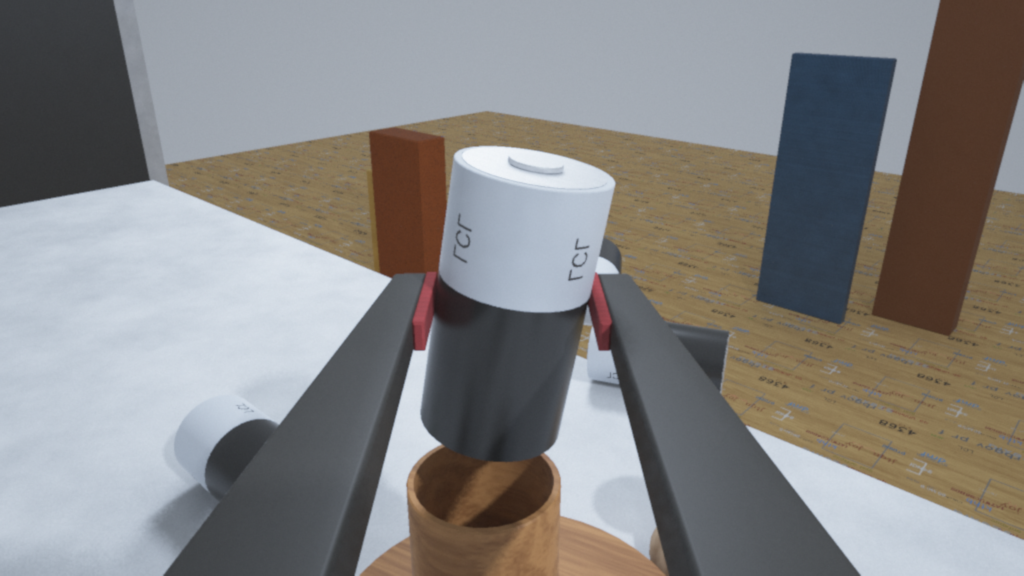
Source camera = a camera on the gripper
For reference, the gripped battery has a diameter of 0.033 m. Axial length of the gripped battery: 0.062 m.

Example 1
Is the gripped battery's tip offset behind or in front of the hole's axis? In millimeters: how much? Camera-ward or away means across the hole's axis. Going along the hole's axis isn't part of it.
Behind, 1.5 mm
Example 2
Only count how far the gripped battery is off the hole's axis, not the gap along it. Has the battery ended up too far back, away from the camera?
Yes
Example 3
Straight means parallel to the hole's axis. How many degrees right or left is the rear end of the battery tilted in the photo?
9° right.
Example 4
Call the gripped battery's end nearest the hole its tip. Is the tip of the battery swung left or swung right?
It's swung left.
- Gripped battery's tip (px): [490, 419]
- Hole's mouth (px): [483, 478]
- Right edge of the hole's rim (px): [553, 477]
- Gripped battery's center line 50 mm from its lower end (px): [526, 218]
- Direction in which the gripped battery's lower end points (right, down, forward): [-0.16, 0.91, 0.38]
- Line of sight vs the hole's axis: 52°
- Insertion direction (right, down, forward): [0.00, 0.92, 0.39]
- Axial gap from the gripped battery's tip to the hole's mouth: 15.9 mm
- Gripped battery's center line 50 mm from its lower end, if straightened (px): [487, 215]
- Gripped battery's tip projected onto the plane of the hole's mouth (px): [490, 474]
